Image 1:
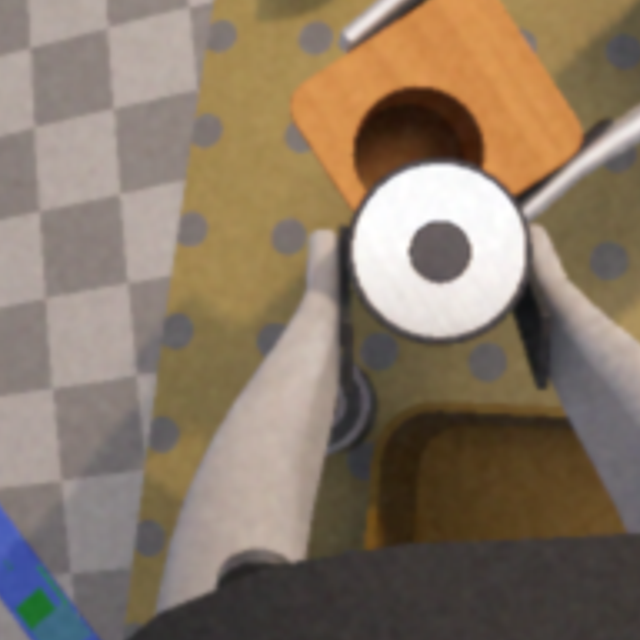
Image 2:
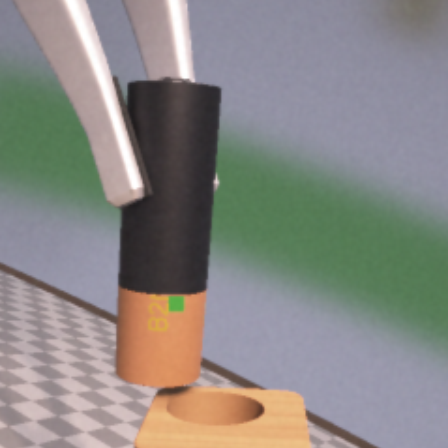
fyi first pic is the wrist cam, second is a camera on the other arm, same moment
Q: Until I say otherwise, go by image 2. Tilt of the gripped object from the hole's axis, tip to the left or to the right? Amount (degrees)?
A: left, 4°
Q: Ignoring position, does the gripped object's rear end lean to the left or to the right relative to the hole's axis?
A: right
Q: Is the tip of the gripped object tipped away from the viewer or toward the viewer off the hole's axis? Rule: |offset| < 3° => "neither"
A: neither
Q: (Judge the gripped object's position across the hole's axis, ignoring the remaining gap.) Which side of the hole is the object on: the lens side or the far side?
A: the far side
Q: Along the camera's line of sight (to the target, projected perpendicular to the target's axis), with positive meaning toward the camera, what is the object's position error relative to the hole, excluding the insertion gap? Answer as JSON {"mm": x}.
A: {"mm": -12.5}
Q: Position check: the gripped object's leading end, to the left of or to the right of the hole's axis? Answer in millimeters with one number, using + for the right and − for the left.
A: -13.9
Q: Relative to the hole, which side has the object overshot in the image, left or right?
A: Left
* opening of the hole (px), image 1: (419, 152)
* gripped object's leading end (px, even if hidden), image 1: (415, 262)
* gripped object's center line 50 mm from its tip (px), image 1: (430, 255)
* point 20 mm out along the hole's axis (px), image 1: (426, 147)
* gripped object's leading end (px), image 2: (157, 373)
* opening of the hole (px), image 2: (215, 407)
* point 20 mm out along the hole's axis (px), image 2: (217, 323)
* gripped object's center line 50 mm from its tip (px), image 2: (169, 169)
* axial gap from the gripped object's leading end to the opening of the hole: 4.3 mm
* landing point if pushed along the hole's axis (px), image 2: (157, 390)
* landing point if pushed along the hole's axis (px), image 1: (414, 260)
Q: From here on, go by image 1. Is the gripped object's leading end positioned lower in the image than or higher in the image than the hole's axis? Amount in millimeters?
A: lower, 18.7 mm
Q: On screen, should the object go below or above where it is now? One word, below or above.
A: above
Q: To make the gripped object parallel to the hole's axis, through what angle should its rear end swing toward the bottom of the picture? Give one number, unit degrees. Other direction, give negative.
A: 4
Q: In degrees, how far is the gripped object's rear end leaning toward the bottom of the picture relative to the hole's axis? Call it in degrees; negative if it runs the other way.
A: -4
